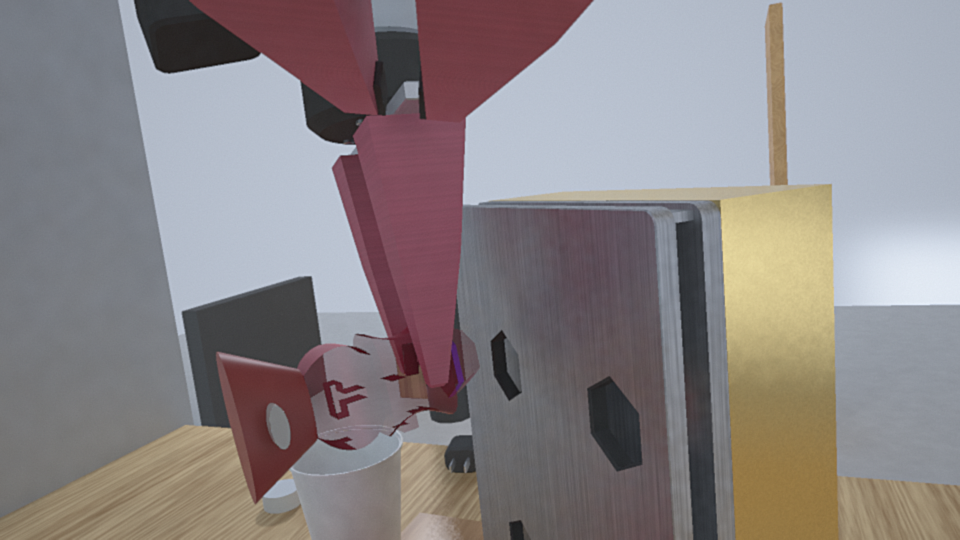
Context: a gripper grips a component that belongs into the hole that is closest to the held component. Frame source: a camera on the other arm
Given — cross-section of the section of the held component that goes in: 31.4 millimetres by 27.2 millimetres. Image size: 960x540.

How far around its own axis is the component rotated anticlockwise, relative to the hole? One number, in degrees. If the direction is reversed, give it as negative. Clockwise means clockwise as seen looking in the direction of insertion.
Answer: 8
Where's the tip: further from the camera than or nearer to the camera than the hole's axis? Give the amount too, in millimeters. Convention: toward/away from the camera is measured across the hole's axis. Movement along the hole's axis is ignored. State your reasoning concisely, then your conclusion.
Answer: Tip at (467, 353), hole at (505, 365)
Gap along the axis ≈ 17.8 mm
Pushed straight in, it lands at (503, 345)
Its miss has a component of 2.8 px nearer to the camera
Scale that way ≈ 0.86 px/mm
Offset = 2.8 / 0.86 = 3.3 mm
Final answer: 3.3 mm nearer
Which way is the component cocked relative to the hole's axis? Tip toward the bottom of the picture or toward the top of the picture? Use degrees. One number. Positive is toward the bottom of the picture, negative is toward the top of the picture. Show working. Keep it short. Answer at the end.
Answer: Tip at (467, 353)
50 mm back along its center line: (360, 388)
If it were straight, that would be at (356, 378)
The difference has a component of 10.4 px toward the bottom of the picture
At about 2.47 px/mm, that's 10.4 / 2.47 = 4.2 mm
Its tail end leans asin(4.2 / 50) = 5° that way, so its tip points toward the top of the picture
Final answer: -5
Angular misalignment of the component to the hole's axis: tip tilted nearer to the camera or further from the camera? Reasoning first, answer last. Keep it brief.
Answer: If it were straight, the component would be seen about 70° from end-on
It's seen about 65° from end-on
Its tail end leans 70 - 65 = 5° nearer to the camera, so its tip points further from the camera
Final answer: Further
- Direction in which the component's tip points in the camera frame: [0.86, -0.21, 0.47]
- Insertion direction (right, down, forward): [0.91, -0.15, 0.38]
